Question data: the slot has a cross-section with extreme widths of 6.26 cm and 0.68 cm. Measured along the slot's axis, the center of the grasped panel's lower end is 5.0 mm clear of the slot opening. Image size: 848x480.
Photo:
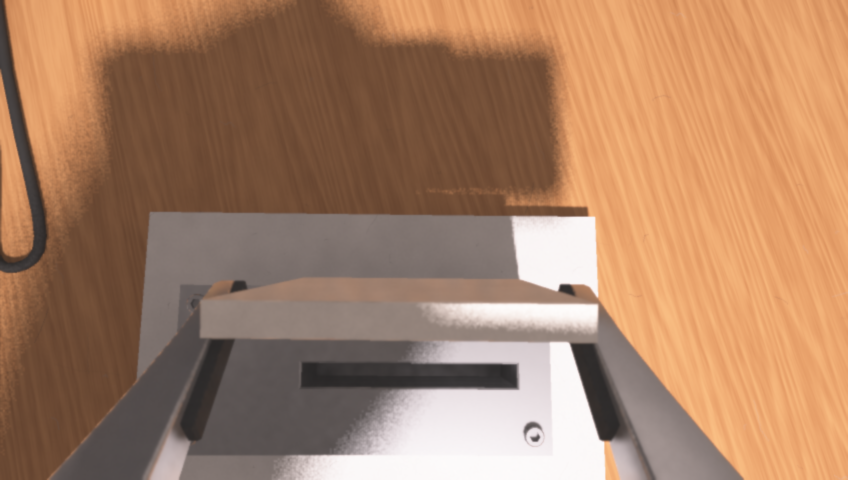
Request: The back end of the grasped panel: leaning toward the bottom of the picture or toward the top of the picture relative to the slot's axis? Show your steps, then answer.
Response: Leading end at (412, 288)
50 mm back along its center line: (402, 308)
If it were straight, that would be at (416, 277)
The difference has a component of 31.2 px toward the bottom of the picture
At about 5.34 px/mm, that's 31.2 / 5.34 = 5.8 mm
Its back end leans asin(5.8 / 50) = 7° that way, so its leading end points toward the top of the picture
Final answer: Down

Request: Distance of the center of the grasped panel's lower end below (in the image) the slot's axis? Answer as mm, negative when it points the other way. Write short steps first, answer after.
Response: Leading end at (412, 288), slot at (409, 375)
Gap along the axis ≈ 5.0 mm
Pushed straight in, it lands at (411, 289)
Its miss has a component of 86.0 px toward the top of the picture
Scale that way ≈ 3.48 px/mm
Offset = 86.0 / 3.48 = 24.7 mm
Final answer: -24.7

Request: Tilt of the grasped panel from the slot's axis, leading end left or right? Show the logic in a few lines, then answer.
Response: Leading end at (412, 288)
50 mm back along its center line: (402, 308)
If it were straight, that would be at (416, 277)
The difference has a component of 14.1 px left
At about 5.31 px/mm, that's 14.1 / 5.31 = 2.7 mm
Its back end leans asin(2.7 / 50) = 3° that way, so its leading end points right
Final answer: Right

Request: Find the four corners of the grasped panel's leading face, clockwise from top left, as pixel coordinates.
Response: (304, 277), (520, 279), (520, 300), (304, 298)

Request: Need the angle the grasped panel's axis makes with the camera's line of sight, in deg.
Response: 5

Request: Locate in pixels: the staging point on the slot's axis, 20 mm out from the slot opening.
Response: (410, 385)

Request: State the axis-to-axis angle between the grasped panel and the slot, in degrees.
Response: 7
